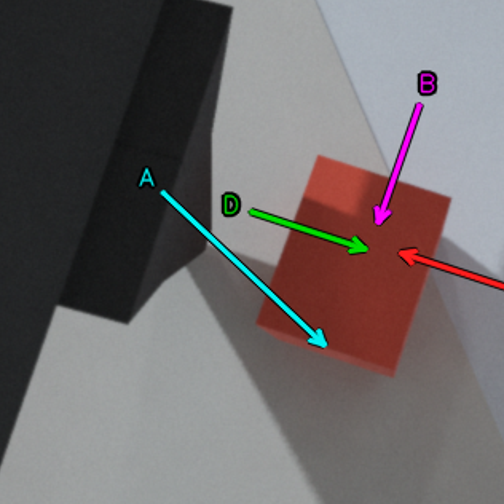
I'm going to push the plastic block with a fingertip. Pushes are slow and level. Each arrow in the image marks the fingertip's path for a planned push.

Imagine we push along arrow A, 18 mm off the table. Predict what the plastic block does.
It slides, and turns counterclockwise by about 40° (seen from above).
